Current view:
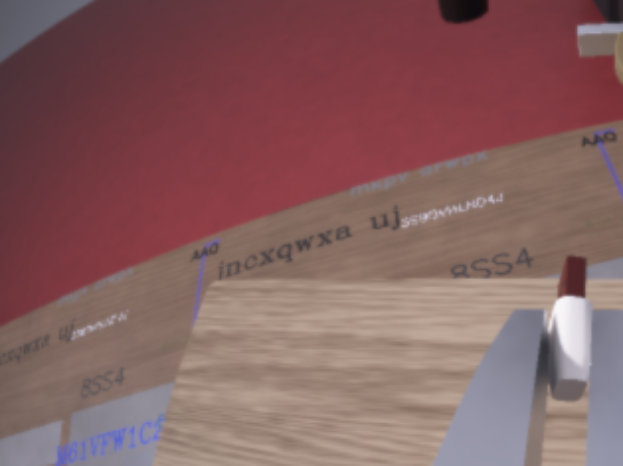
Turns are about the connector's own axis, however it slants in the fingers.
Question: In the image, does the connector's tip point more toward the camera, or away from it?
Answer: Away
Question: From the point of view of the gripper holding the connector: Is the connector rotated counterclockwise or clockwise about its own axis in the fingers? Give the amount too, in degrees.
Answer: Clockwise, 14.6 deg
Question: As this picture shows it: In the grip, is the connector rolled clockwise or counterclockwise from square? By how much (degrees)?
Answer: Clockwise, 14.6 deg
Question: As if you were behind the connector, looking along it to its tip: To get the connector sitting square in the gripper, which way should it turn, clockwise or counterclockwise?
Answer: Counterclockwise
